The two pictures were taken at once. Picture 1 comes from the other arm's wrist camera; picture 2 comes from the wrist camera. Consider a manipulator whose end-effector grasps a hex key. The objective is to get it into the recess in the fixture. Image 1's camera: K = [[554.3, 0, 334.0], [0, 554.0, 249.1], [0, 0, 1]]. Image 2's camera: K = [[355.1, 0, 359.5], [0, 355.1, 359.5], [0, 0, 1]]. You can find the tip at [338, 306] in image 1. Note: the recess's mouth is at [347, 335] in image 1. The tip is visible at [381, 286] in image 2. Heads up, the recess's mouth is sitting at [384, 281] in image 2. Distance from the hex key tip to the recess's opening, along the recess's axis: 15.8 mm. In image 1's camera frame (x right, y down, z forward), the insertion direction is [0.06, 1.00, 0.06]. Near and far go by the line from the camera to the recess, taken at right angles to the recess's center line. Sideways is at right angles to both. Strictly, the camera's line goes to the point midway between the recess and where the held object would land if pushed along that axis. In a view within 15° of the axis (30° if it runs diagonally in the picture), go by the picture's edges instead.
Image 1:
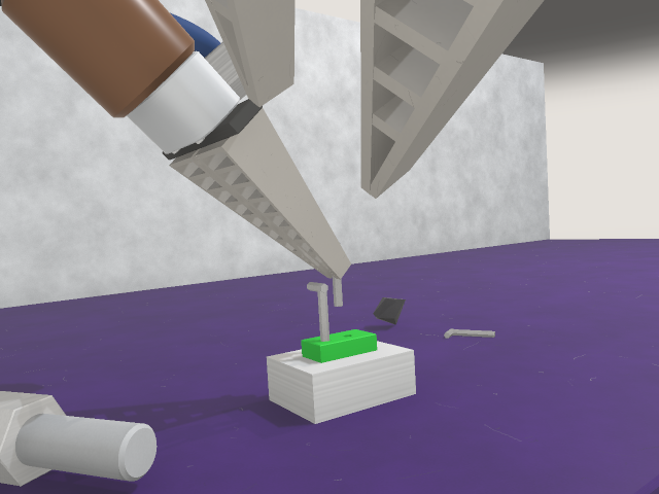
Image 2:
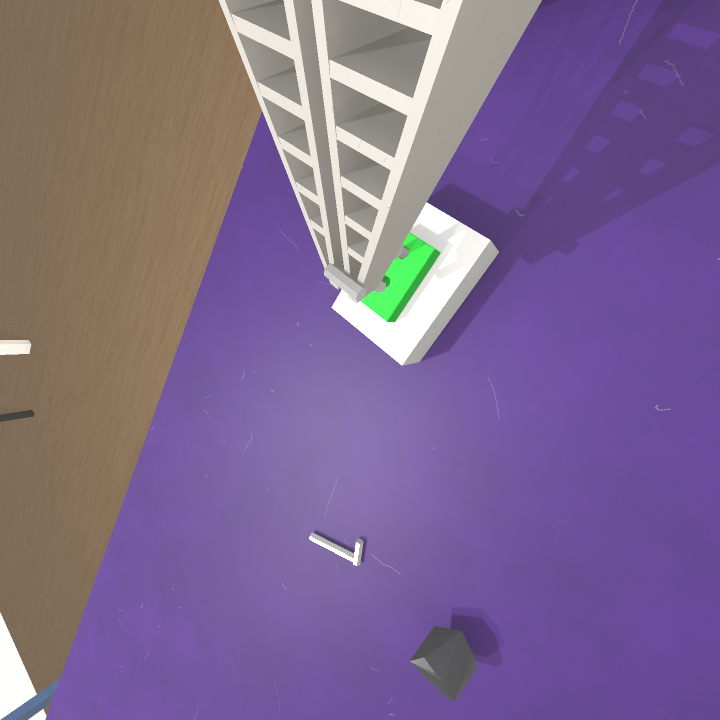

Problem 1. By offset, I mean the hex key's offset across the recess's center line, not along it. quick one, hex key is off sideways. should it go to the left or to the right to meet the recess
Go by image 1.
to the right

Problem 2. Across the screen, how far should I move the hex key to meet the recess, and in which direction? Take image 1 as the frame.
4.1 mm to the right

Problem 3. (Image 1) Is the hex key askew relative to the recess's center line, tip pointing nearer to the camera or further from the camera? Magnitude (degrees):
0°

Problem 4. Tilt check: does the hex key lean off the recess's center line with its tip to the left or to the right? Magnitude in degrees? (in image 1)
0°

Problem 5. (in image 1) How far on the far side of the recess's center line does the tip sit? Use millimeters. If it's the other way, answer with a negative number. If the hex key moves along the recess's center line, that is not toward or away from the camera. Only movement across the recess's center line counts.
6.2

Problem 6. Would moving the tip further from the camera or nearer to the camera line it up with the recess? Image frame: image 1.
Nearer
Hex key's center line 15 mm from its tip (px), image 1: [336, 279]
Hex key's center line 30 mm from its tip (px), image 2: [341, 275]
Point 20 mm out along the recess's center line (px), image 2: [363, 275]
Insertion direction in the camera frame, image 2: [0.48, -0.06, 0.87]
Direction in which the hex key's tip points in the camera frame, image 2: [0.48, -0.06, 0.87]
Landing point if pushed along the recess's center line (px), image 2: [396, 290]
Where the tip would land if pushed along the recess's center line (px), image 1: [340, 333]
